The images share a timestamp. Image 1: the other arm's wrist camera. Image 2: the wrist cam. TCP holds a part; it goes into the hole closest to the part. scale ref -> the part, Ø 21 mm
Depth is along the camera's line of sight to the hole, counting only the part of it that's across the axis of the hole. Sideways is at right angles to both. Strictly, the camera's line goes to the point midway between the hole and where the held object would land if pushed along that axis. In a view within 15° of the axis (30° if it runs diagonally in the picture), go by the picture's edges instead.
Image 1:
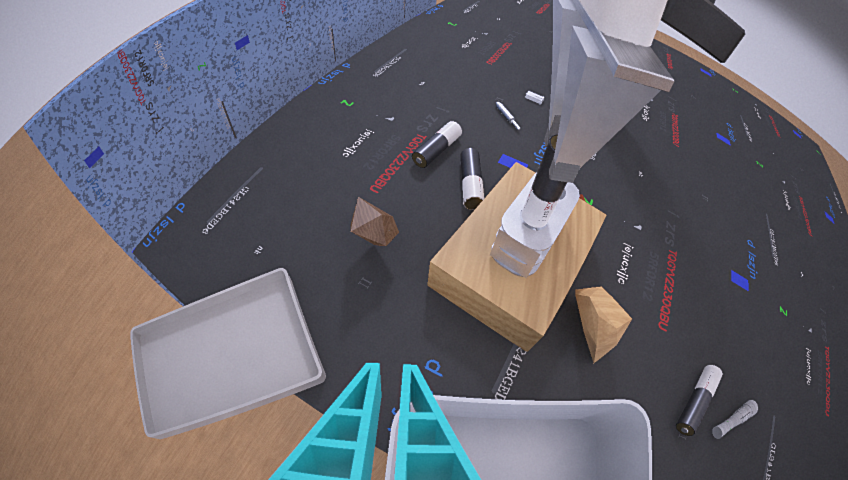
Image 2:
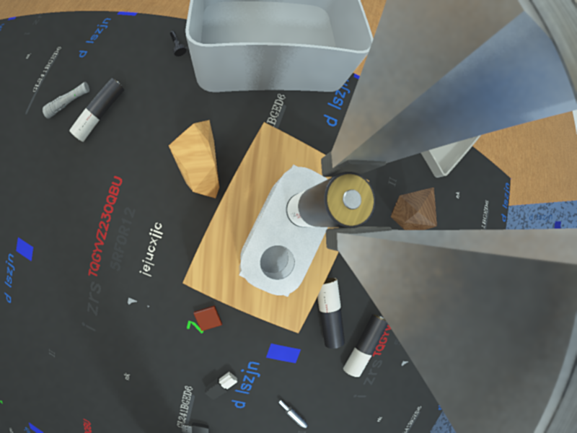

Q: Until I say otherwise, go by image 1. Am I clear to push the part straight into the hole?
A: Yes. It's lined up and straight, so push it straight in.
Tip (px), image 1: (534,216)
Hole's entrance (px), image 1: (534,218)
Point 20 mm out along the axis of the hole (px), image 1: (541,200)
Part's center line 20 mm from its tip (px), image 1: (542,198)
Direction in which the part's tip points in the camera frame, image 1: [-0.04, 0.56, 0.83]
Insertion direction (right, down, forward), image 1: [-0.04, 0.55, 0.83]
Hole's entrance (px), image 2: (302,209)
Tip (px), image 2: (303,209)
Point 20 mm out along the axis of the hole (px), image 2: (311,207)
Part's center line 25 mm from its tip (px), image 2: (315,207)
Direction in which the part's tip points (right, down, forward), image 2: [-0.19, 0.03, 0.98]
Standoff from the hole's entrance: 2.1 mm
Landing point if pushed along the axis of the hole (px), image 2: (302,209)
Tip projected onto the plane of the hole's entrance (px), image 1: (534,218)
